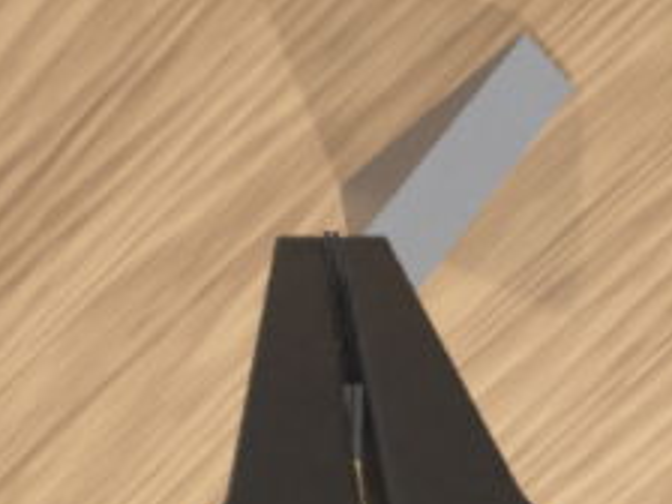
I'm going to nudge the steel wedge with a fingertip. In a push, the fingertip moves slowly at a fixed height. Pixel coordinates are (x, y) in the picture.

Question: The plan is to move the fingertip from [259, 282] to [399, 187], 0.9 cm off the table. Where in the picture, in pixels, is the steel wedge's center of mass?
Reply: [434, 177]

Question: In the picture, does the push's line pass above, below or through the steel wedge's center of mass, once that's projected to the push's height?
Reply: Through it

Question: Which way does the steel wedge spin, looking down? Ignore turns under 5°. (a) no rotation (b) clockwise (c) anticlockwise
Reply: a
